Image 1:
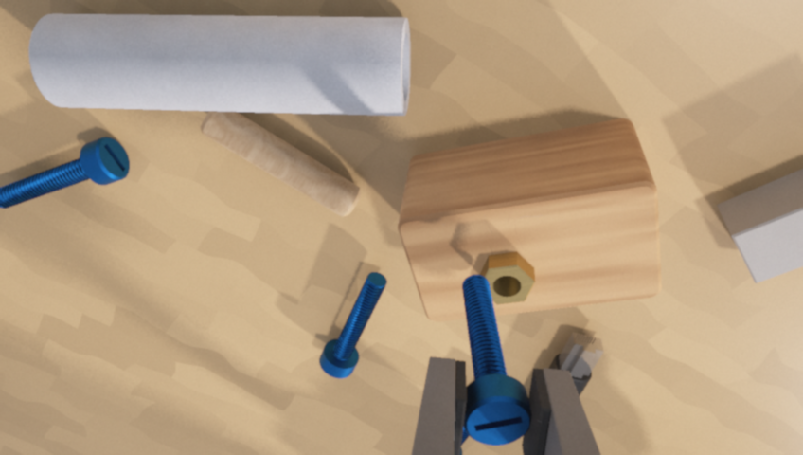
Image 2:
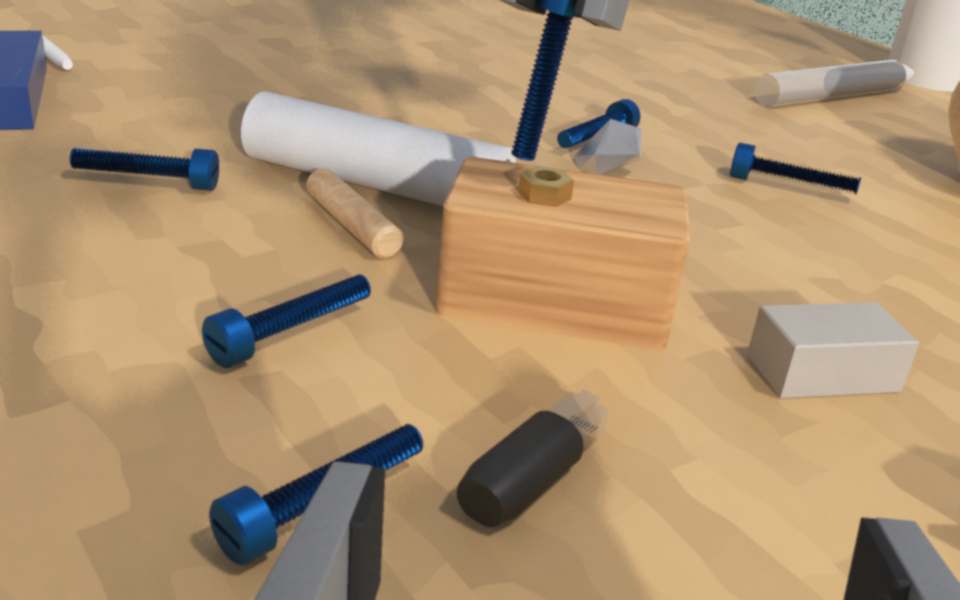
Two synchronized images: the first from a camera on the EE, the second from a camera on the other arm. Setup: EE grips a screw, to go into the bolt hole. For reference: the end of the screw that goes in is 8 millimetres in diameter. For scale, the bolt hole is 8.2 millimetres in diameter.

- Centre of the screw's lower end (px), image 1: (475, 284)
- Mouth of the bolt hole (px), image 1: (507, 286)
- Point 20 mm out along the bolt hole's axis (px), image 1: (508, 336)
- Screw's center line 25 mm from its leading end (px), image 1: (484, 342)
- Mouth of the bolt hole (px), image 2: (547, 175)
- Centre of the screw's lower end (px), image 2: (522, 156)
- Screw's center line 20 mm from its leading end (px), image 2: (539, 93)
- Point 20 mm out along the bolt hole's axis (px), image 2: (555, 111)
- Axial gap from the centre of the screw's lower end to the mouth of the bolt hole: 3 mm
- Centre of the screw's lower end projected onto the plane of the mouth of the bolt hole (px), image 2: (521, 165)
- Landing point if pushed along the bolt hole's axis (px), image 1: (475, 277)
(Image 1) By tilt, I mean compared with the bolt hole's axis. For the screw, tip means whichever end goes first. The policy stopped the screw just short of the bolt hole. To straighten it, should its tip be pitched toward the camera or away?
Its tip should be pitched toward the camera.
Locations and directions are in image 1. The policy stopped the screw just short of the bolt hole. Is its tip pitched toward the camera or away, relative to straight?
Its tip is pitched away from the camera.
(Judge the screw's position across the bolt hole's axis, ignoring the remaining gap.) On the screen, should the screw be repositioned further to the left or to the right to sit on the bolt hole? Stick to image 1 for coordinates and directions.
It should be repositioned further to the right.
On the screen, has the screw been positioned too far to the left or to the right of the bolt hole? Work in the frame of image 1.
It has been positioned too far to the left.
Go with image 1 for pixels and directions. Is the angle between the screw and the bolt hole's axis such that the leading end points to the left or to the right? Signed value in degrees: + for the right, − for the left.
-7
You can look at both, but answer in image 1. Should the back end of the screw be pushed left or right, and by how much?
Left, 7°
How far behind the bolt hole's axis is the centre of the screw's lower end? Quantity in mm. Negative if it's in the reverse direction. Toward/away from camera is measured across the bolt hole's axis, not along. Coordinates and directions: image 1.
-3
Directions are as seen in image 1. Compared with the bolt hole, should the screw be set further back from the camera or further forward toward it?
Further back
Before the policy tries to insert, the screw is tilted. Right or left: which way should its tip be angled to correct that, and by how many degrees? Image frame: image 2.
Right, 8 degrees
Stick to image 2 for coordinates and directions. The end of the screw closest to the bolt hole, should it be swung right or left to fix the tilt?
It should be swung right.
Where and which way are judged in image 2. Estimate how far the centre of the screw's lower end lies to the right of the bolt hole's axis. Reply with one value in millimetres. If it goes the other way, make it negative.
-8
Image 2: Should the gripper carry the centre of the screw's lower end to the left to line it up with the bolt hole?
No
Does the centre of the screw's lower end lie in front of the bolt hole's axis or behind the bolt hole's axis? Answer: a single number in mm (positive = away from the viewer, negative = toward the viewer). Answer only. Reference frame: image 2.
5
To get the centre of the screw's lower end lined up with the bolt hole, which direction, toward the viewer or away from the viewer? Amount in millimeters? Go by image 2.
5 mm toward
